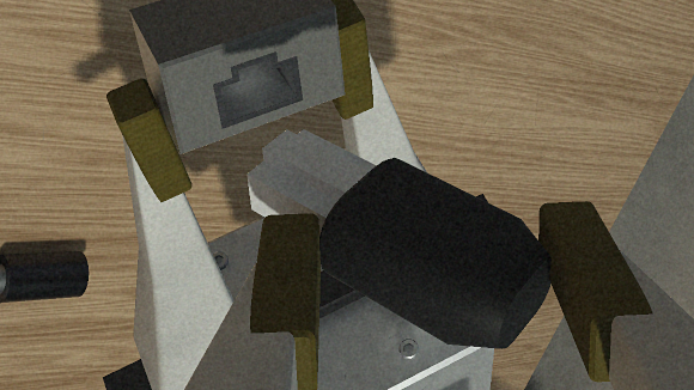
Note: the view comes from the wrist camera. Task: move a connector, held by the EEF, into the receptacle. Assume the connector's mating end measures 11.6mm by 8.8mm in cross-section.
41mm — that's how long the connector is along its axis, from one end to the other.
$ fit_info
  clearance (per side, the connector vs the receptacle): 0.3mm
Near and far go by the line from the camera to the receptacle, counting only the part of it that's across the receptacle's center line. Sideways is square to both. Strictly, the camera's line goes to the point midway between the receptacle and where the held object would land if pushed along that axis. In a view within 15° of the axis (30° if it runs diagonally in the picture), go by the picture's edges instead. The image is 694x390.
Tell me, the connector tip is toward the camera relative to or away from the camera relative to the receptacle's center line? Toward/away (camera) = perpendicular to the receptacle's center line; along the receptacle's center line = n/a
Toward
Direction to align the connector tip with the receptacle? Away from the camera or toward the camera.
Away
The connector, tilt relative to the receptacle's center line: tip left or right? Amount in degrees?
25° left
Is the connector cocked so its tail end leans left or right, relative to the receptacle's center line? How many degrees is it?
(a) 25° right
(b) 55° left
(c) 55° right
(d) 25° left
a
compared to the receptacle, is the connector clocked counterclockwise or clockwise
clockwise
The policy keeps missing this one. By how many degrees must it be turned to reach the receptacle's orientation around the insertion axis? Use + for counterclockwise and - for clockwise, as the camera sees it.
3°
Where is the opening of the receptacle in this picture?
[259, 92]
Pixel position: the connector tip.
[276, 168]
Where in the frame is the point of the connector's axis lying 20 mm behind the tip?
[390, 229]
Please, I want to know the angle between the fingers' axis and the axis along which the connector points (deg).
52
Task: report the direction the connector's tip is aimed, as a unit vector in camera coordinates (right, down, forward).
[-0.80, -0.34, 0.50]
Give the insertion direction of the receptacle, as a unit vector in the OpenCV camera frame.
[-0.45, -0.52, 0.72]
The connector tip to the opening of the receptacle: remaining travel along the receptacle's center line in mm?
24.6 mm
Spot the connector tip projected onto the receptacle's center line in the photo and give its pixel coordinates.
[319, 185]
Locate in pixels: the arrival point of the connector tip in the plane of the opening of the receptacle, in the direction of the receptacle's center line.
[219, 73]
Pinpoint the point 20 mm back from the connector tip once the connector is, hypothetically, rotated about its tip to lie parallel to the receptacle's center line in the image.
[335, 265]
